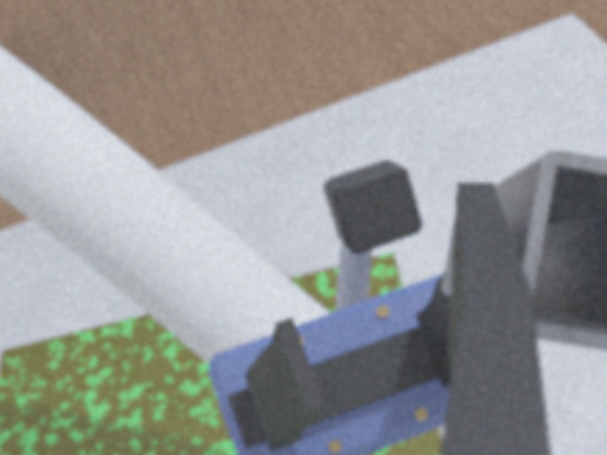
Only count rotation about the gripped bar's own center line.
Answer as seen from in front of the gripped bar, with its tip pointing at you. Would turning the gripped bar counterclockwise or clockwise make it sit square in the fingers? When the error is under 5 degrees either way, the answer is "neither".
Clockwise

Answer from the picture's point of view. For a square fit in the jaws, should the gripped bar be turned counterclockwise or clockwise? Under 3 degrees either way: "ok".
Counterclockwise

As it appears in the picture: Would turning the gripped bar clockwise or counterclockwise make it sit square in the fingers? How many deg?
10 degrees counterclockwise
